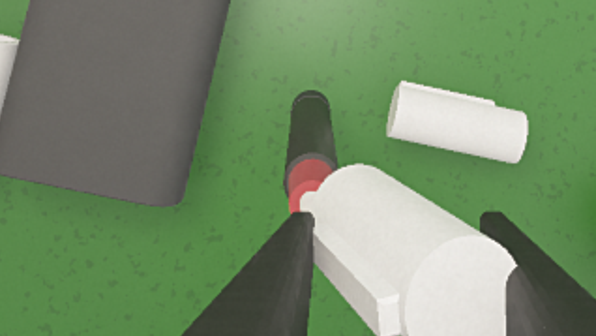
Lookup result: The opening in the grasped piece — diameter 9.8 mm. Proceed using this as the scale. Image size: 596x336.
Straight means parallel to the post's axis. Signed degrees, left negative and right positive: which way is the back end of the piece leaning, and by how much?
+16°

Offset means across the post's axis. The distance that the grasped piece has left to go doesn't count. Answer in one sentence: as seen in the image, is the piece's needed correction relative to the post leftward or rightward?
Its needed correction is leftward.

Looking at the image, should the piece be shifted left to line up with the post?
Yes

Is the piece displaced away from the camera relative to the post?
No

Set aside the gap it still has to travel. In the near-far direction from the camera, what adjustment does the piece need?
Move it farther from the camera.

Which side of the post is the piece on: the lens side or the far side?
the lens side
